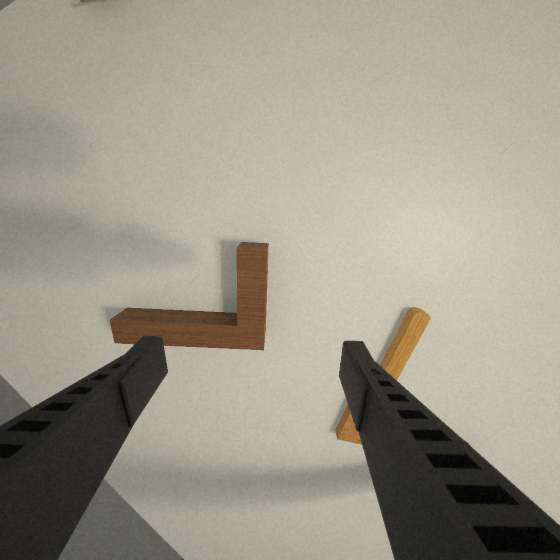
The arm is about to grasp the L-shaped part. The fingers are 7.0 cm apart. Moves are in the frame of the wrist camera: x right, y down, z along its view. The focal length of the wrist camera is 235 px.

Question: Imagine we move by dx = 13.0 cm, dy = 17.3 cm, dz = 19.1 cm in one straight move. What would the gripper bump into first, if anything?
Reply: Nothing

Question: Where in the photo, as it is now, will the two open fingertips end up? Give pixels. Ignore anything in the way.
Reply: [349, 446] and [406, 448]

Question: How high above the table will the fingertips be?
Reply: 2.0 cm
